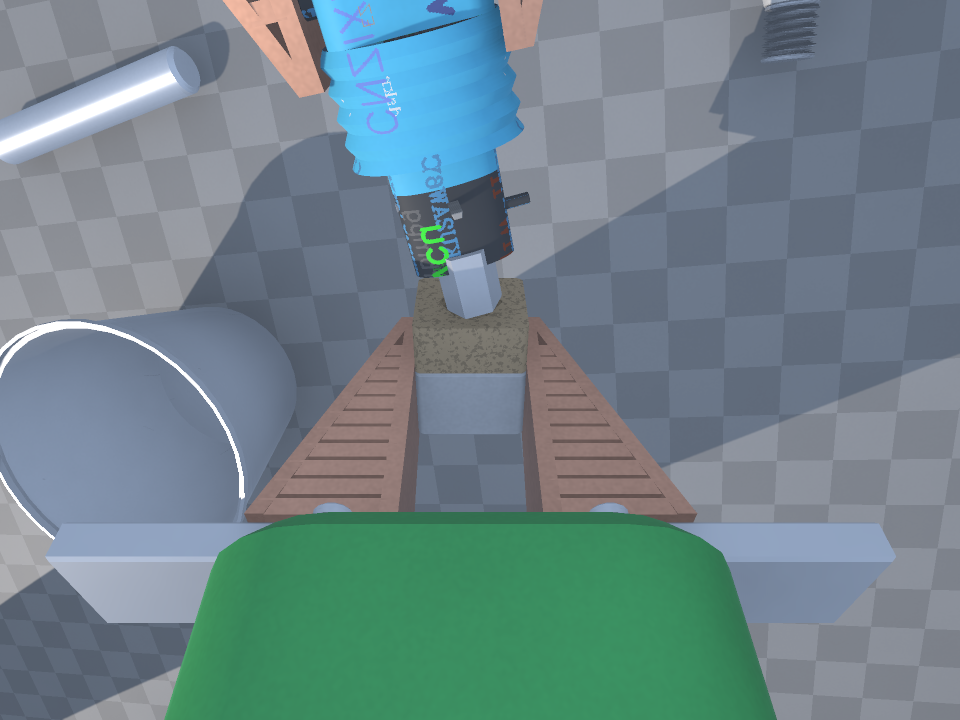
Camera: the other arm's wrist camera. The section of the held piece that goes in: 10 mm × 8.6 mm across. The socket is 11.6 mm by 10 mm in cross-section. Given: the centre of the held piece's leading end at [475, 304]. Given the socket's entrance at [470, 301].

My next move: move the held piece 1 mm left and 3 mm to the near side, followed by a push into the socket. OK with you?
Not yet. That move goes the wrong way. Swing the held piece's tail end 12° right, pivoting on its tip. Turn it 10° clockwise, as seen from its tail end. Move the held piece 1 mm left and 3 mm to the far side. Then guide it straight in.
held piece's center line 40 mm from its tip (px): [418, 62]
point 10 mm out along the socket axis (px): [470, 250]
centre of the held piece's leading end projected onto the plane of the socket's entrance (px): [475, 309]
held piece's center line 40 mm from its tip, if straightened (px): [476, 54]
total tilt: 12°
